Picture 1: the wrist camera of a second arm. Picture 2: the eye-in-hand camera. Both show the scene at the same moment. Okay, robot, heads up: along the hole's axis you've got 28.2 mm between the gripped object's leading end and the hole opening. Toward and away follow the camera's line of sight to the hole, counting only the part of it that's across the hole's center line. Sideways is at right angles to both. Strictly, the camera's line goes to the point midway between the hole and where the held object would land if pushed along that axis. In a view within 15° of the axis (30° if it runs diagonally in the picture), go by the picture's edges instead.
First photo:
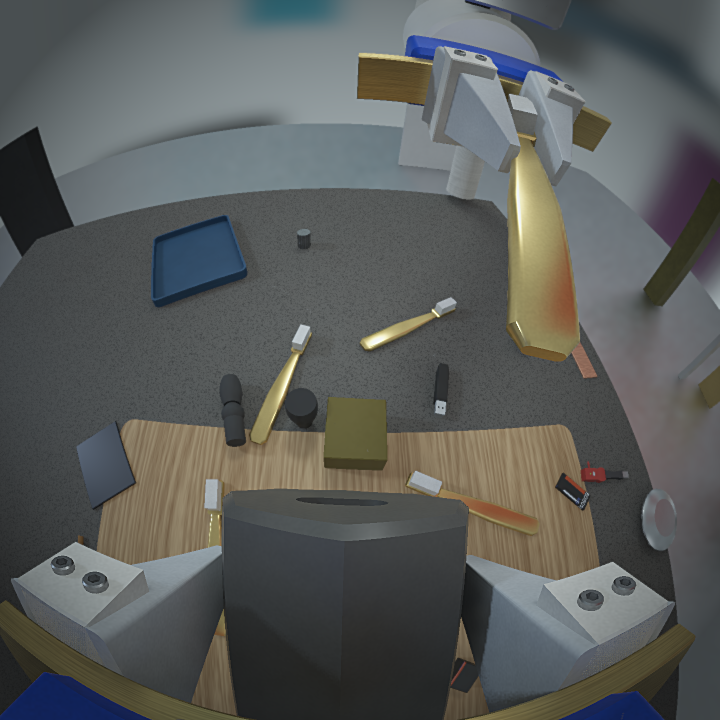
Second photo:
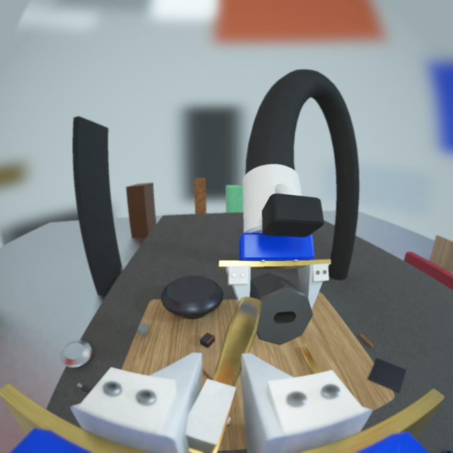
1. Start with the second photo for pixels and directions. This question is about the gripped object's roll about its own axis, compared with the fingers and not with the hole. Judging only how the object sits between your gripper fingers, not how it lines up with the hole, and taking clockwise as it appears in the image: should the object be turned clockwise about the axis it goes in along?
No

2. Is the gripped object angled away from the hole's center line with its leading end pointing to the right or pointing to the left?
Right

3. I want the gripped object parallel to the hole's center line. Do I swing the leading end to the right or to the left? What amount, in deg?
Left, 15°

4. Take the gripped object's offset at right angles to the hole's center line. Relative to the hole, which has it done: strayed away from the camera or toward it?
toward

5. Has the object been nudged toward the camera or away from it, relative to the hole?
Toward it

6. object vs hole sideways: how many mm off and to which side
15.1 mm, left

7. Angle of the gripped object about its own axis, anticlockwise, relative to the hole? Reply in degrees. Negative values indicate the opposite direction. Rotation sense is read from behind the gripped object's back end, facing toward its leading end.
-10

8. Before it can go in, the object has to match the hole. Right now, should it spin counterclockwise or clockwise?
counterclockwise
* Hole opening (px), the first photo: [342, 501]
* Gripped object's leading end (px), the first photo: [543, 354]
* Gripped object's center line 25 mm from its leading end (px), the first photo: [540, 256]
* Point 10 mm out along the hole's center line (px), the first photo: [343, 459]
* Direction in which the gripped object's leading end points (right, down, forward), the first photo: [-0.28, 0.88, -0.38]
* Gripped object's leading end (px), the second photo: [251, 299]
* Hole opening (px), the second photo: [284, 317]
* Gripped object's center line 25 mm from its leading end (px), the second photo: [246, 315]
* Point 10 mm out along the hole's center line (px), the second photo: [288, 321]
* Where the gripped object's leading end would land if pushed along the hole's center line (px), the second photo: [247, 289]
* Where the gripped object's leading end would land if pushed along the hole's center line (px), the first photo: [552, 511]

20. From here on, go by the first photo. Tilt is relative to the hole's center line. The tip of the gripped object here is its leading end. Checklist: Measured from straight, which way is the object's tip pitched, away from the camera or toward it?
The tip is pitched 9° toward the camera.

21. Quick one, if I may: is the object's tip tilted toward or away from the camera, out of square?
Toward
